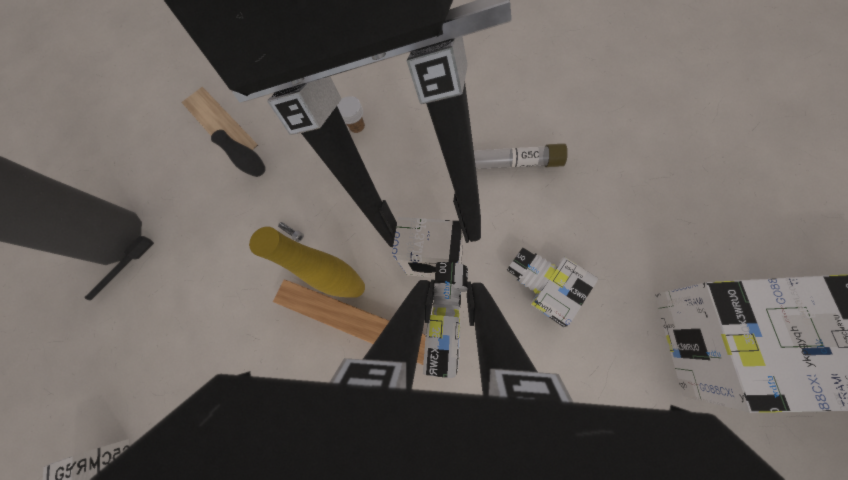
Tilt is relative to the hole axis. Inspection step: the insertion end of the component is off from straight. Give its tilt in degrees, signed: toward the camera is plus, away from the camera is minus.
4.4°
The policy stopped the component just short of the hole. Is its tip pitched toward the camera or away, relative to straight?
Its tip is pitched toward the camera.
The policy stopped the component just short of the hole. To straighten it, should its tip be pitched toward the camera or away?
Its tip should be pitched away from the camera.
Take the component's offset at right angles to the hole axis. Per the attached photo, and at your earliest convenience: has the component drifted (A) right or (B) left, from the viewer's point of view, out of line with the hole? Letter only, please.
A
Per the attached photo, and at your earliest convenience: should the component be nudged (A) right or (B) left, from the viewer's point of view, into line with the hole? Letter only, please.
B
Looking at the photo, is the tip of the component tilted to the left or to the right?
To the left.
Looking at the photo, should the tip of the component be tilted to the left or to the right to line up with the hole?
To the right.
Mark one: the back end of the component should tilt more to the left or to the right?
left
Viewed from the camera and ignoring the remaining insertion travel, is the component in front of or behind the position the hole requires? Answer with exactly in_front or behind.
in_front
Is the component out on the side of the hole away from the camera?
No
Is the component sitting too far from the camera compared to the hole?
No
